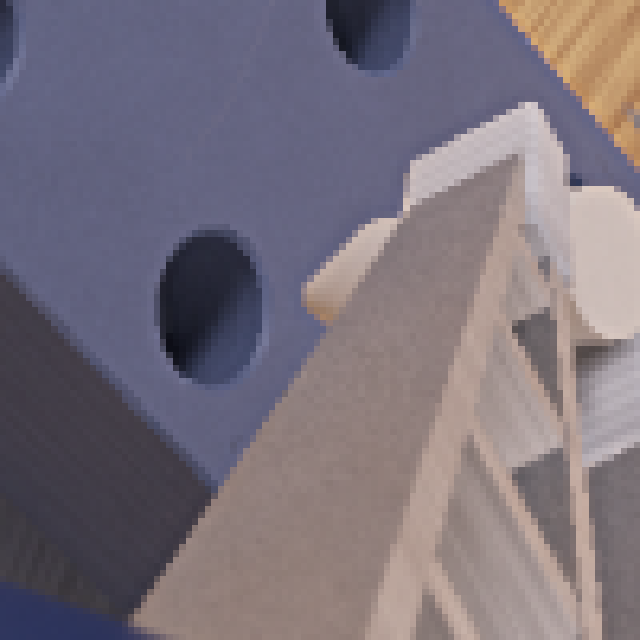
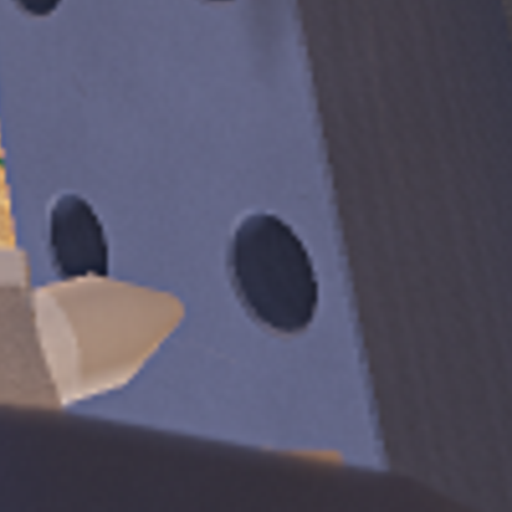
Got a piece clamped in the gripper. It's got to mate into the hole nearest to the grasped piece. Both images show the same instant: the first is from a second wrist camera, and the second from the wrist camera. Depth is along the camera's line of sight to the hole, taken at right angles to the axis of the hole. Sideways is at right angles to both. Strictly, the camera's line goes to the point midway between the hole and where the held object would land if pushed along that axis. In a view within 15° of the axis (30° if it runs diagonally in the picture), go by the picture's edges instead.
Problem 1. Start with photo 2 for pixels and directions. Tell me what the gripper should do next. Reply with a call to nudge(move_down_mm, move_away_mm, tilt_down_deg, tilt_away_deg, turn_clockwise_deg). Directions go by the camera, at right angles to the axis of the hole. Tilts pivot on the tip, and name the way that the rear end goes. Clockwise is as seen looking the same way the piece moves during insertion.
nudge(-0.7, 0.4, 0, 0, 0)
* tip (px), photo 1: (314,296)
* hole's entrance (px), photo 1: (215,308)
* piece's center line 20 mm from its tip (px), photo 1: (462,278)
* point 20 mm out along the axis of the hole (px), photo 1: (348,291)
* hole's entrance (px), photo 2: (269,273)
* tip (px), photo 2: (174,307)
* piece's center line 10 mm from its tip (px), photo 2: (107,327)
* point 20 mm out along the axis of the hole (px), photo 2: (143,310)
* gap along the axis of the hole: 16.0 mm
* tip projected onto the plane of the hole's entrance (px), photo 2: (273,278)
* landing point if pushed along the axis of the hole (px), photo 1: (209,309)
